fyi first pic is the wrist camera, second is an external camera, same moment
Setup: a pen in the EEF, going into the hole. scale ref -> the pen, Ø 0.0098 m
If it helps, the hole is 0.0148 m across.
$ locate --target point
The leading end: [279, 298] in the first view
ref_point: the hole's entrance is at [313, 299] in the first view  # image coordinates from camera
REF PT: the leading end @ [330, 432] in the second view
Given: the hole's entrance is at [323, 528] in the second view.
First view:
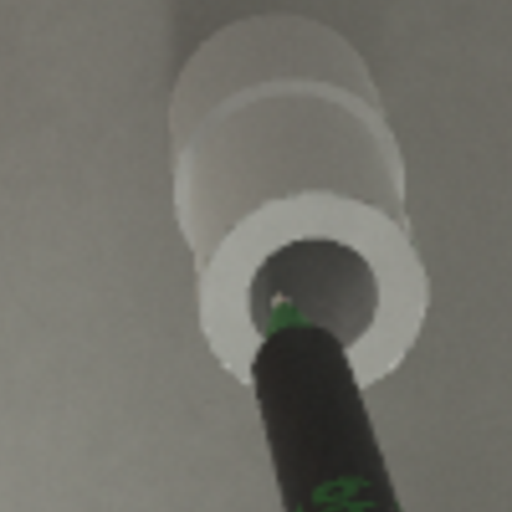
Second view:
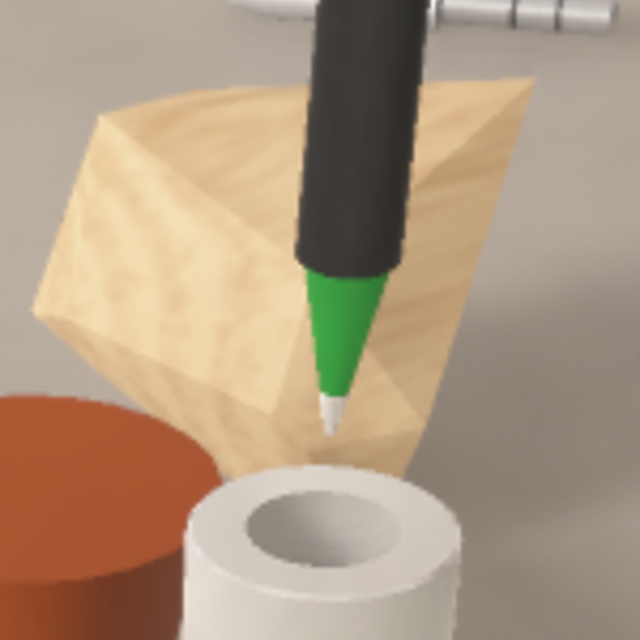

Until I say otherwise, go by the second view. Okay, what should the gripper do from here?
Move the pen 0.54 cm closer to the camera. Then guide it straight in.
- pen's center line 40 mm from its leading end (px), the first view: [327, 463]
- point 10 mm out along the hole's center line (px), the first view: [320, 334]
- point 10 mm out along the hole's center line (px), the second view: [330, 435]
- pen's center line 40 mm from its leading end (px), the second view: [369, 38]
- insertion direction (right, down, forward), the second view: [0.05, 0.81, 0.58]
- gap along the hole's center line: 0.74 cm
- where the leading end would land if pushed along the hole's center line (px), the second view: [325, 501]
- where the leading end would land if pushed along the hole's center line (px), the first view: [274, 273]
